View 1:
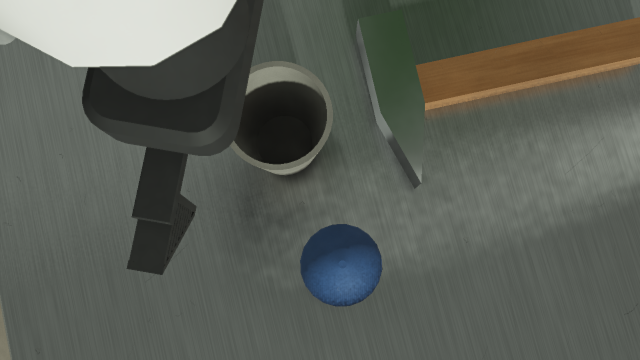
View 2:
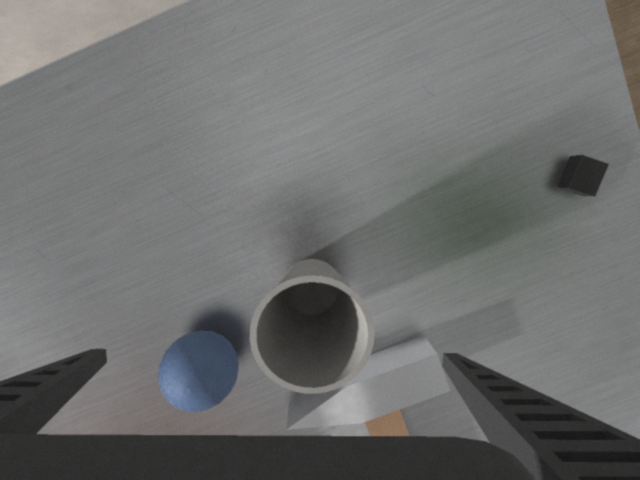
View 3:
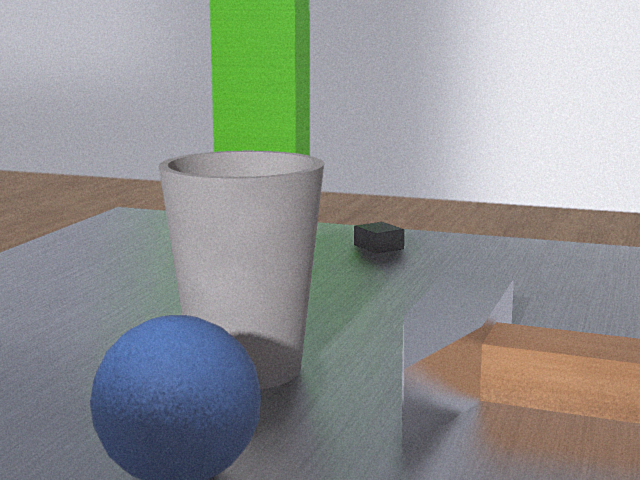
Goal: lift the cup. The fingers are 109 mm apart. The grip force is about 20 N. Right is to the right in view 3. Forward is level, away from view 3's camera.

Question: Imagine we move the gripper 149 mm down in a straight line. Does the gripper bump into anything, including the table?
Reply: Yes
